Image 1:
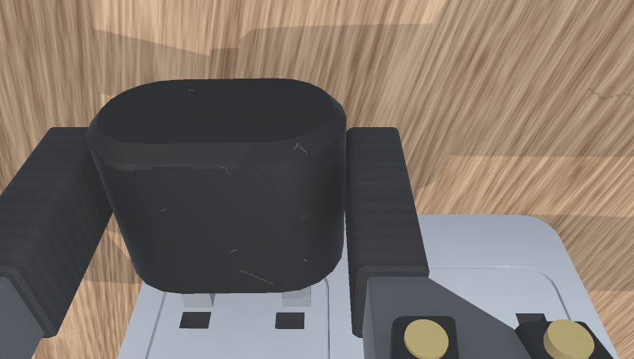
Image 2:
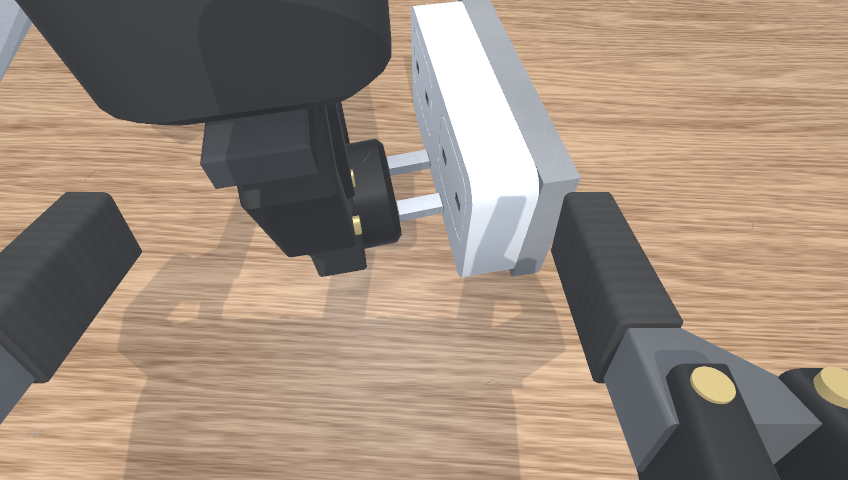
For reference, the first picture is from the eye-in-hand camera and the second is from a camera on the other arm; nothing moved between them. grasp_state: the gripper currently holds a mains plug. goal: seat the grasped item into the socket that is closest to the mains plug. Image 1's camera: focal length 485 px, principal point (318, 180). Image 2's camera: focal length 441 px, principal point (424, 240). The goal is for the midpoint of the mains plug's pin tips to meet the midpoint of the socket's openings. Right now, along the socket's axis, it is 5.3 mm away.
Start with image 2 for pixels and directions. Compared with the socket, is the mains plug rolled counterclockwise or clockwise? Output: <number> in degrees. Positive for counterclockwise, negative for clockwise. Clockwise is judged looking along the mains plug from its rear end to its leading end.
0.3
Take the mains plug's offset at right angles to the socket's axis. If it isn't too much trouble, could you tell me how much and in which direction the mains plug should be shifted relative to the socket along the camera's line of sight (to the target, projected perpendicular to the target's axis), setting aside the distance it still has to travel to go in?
2.4 mm toward the camera
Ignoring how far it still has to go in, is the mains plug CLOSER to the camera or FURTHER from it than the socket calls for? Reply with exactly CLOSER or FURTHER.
FURTHER
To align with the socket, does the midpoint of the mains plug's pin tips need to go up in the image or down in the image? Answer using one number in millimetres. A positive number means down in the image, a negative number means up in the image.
0.3
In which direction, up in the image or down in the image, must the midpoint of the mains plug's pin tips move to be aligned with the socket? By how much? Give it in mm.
0.3 mm down
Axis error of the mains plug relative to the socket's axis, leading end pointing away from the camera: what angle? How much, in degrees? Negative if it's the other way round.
-1.6
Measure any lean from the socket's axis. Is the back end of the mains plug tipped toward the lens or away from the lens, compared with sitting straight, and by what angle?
Away from the lens, 1.6°
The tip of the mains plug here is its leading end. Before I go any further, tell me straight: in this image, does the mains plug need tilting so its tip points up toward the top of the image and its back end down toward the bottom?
No
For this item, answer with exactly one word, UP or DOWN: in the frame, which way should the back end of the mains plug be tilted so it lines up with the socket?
UP
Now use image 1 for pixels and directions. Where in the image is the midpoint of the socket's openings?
(242, 320)
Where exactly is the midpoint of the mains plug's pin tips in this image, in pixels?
(249, 301)
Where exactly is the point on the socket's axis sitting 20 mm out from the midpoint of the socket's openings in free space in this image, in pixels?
(232, 265)
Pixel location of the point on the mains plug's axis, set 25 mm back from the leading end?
(235, 220)
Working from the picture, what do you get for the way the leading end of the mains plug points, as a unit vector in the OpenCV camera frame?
[0.02, 0.78, 0.62]
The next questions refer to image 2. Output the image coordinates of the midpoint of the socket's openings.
(450, 178)
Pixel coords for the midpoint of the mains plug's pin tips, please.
(435, 179)
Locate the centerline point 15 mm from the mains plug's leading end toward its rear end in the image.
(395, 187)
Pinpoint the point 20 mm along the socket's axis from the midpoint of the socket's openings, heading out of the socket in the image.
(396, 186)
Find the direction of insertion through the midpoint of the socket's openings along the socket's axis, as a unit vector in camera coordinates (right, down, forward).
[0.98, -0.16, 0.10]
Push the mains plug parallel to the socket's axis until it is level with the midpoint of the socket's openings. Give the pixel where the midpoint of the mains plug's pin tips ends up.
(449, 177)
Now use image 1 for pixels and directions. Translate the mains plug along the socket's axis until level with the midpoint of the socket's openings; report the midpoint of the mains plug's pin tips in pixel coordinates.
(251, 314)
